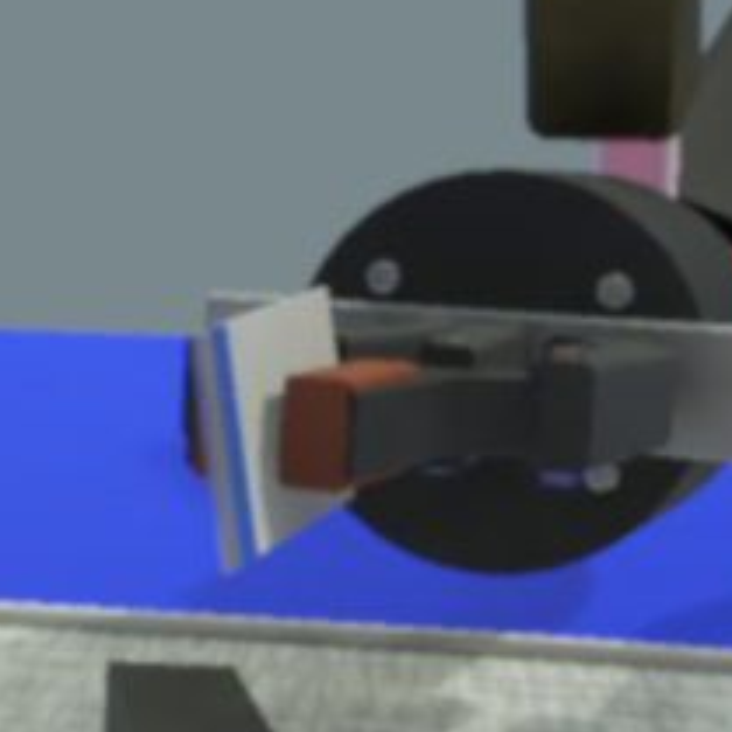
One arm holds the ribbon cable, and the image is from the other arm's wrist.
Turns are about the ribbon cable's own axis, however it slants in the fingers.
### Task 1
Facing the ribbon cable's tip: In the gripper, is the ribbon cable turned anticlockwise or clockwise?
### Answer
anticlockwise
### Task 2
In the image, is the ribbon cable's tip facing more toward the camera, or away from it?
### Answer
toward
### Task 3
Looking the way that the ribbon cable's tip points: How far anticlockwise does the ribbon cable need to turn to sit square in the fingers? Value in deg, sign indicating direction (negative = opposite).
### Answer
+10
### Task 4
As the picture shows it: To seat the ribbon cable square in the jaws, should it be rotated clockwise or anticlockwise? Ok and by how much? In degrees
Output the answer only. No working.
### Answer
clockwise, 10°
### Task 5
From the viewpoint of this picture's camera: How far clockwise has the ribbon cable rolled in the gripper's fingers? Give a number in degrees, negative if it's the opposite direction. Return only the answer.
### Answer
-10
